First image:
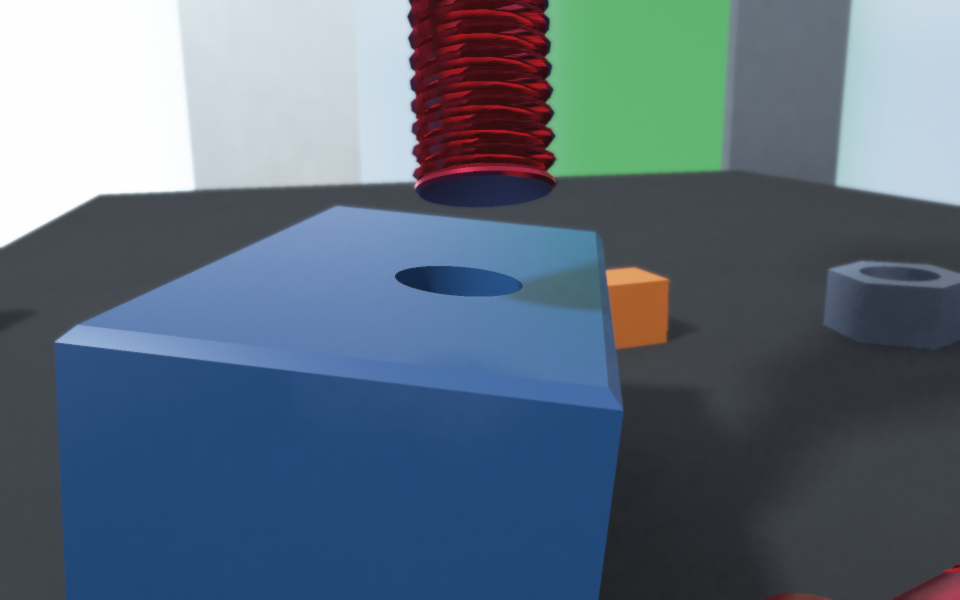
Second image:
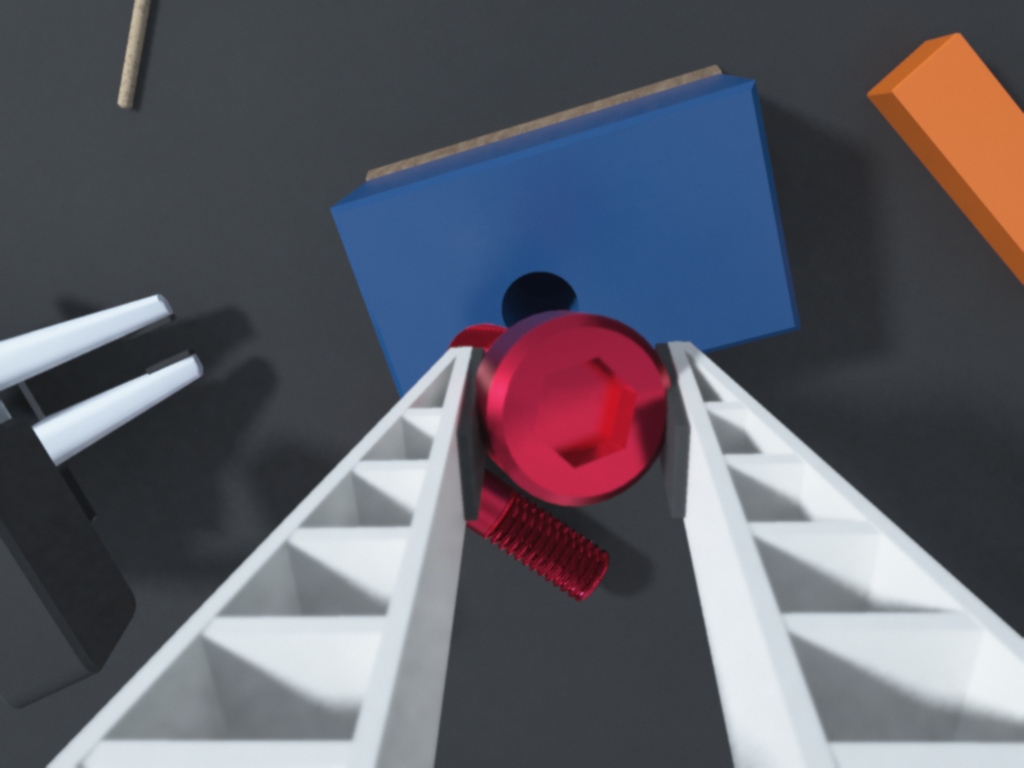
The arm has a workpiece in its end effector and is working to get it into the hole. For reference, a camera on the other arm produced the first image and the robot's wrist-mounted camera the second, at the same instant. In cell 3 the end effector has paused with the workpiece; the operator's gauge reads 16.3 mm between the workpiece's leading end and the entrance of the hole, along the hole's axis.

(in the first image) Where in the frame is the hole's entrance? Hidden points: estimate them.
(459, 280)
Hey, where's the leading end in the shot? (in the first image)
(485, 192)
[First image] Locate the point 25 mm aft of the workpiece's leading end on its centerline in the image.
(478, 16)
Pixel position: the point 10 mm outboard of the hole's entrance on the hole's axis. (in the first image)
(463, 218)
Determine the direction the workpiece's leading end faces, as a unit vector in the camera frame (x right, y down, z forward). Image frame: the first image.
[0.04, 0.99, -0.11]
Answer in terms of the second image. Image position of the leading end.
(482, 362)
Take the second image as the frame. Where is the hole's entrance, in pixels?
(540, 309)
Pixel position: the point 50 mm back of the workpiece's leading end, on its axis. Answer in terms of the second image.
(534, 387)
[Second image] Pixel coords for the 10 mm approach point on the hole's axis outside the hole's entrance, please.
(539, 320)
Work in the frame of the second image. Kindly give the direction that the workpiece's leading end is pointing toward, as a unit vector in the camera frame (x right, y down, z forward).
[-0.23, -0.12, 0.96]
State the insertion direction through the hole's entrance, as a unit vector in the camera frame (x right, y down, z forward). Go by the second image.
[0.05, -0.37, 0.93]
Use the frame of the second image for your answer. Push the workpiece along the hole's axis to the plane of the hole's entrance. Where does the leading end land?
(487, 341)
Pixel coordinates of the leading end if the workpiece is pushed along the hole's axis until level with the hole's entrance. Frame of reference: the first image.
(475, 308)
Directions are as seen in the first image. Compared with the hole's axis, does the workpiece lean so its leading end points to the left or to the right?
Right
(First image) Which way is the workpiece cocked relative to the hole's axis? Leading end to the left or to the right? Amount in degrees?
Right, 7°
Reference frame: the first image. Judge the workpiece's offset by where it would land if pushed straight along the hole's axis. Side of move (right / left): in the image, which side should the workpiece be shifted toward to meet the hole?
Left
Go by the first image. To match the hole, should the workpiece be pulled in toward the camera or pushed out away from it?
Pushed out
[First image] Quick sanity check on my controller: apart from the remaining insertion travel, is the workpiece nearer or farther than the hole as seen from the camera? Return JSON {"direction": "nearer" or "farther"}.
{"direction": "nearer"}
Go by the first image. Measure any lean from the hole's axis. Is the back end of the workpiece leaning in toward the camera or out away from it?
away
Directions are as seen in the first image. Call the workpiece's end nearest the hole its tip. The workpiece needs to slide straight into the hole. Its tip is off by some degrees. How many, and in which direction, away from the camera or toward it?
21 degrees, toward the camera.
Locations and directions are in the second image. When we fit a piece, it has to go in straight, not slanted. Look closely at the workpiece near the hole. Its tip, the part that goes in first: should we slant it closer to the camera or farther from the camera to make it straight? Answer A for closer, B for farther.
A
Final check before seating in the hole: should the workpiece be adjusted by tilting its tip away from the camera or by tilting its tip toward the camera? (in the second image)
It should be adjusted by tilting its tip 17° toward the camera.
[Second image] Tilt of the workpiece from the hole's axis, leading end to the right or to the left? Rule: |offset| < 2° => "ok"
Left
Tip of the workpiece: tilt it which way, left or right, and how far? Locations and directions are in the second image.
14° to the right
